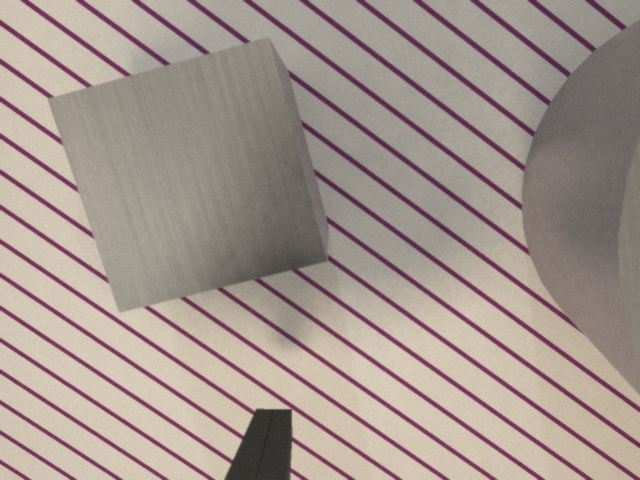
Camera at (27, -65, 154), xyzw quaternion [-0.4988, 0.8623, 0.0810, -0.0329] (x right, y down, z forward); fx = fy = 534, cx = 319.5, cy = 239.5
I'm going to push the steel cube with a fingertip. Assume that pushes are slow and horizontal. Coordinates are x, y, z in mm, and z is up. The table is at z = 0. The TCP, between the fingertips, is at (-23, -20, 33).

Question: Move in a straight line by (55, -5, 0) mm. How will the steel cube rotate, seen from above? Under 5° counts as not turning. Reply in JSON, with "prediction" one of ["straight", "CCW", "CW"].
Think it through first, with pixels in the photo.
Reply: The push goes from (274, 419) to (169, 216).
In the photo, it goes mostly up.
The center of mass is at (214, 175). Projected to the push's height, it's at (205, 177).
The push's line passes left of the center of mass.
Pushing up, left of the center of mass, turns it clockwise.
Answer: {"prediction": "CW"}

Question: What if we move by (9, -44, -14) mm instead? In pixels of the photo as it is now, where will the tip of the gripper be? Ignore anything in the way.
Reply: (408, 290)
